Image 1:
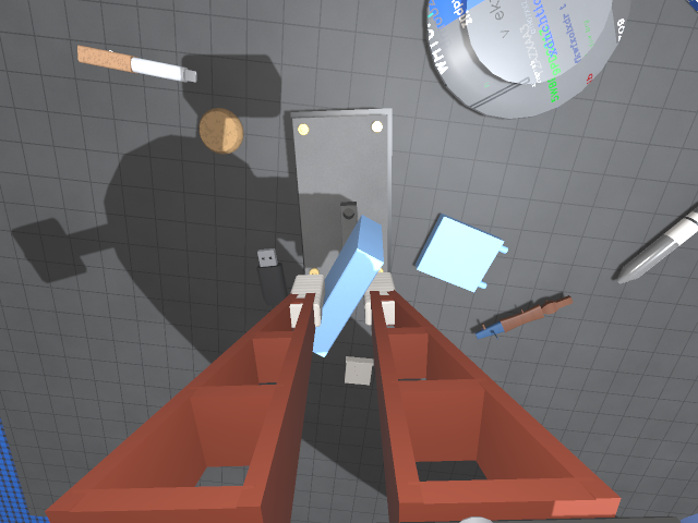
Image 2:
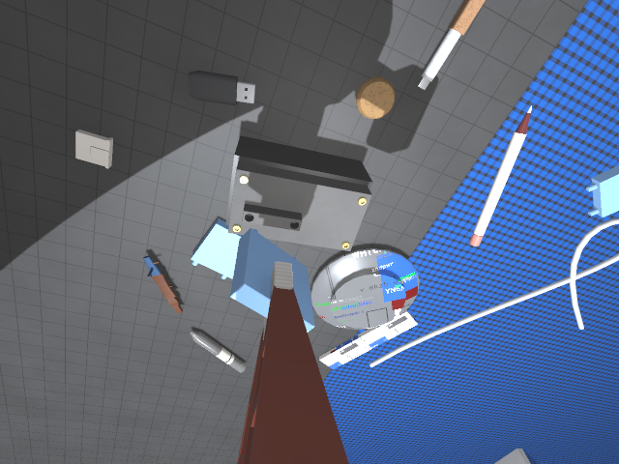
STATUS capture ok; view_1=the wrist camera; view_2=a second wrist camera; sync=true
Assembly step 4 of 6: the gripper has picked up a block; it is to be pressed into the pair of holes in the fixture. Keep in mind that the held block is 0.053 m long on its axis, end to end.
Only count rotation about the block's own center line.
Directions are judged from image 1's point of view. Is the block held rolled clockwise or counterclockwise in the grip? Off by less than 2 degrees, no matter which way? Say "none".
Clockwise
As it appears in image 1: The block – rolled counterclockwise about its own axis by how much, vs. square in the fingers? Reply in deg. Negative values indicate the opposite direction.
-30.5
